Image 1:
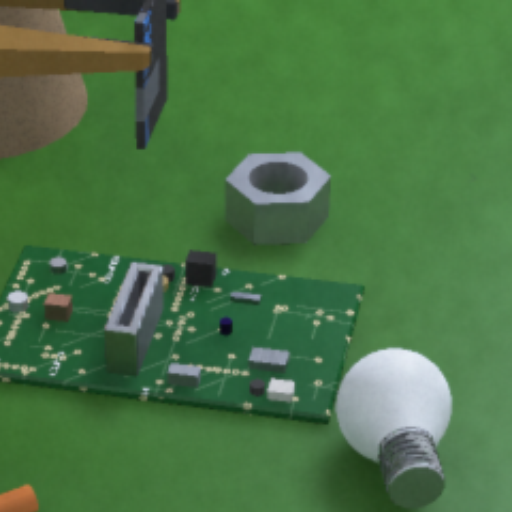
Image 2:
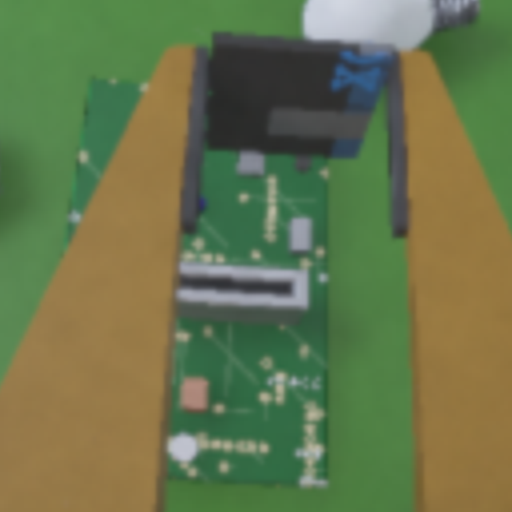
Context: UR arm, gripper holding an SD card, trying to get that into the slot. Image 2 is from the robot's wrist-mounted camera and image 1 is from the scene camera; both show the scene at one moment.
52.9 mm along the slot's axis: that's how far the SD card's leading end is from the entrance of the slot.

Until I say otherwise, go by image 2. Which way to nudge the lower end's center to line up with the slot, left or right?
left
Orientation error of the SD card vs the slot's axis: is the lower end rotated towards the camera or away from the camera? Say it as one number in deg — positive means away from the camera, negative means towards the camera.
+0.4
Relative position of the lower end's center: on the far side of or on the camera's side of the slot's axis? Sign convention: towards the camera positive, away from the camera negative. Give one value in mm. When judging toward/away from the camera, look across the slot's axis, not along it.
-6.7
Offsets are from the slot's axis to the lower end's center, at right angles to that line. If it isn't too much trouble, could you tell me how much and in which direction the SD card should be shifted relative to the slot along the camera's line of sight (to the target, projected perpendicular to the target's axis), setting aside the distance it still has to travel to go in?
6.7 mm toward the camera
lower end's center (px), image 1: [151, 124]
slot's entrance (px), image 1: [133, 296]
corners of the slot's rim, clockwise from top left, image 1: [139, 268], [150, 269], [128, 324], [117, 323]
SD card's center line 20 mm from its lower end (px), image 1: [151, 46]
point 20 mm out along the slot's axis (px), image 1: [132, 230]
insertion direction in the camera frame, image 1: [0.03, 0.71, 0.70]
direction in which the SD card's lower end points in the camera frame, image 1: [0.02, 0.72, 0.69]
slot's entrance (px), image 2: [234, 284]
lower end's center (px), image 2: [281, 150]
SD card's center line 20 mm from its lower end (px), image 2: [294, 88]
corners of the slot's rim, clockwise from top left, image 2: [173, 272], [294, 281], [294, 294], [172, 286]
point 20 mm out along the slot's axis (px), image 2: [240, 252]
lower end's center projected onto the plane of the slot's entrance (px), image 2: [254, 258]
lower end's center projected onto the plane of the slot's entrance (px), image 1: [153, 307]
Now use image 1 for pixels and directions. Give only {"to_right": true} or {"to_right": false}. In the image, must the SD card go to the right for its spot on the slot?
{"to_right": false}
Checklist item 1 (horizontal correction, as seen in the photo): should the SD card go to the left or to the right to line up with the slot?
Left
